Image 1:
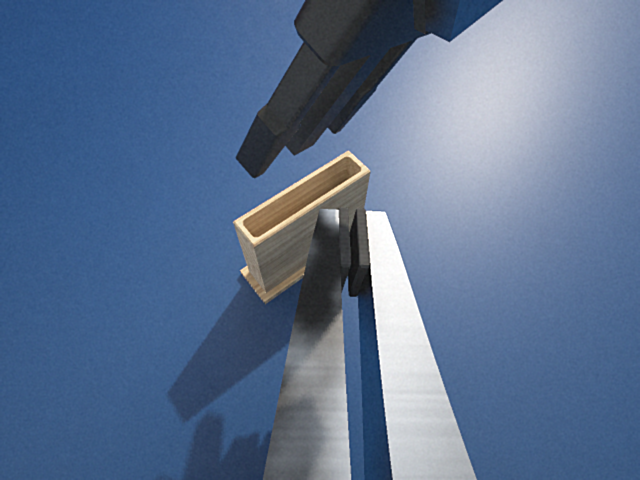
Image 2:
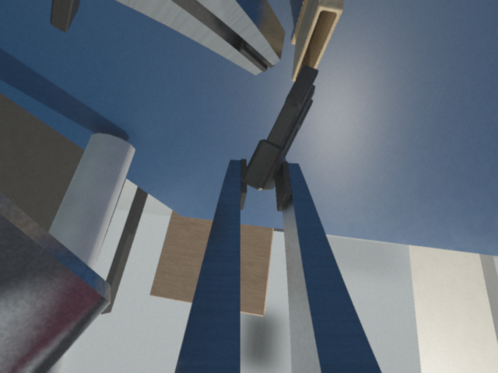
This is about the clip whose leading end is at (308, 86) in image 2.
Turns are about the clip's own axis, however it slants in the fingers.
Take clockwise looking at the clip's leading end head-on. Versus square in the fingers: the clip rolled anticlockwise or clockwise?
Clockwise
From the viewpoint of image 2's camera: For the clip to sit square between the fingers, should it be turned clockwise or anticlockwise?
Clockwise
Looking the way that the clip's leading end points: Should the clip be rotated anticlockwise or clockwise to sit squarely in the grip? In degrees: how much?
18° clockwise
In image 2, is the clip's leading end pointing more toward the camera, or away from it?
Away
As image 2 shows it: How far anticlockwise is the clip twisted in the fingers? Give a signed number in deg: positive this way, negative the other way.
18
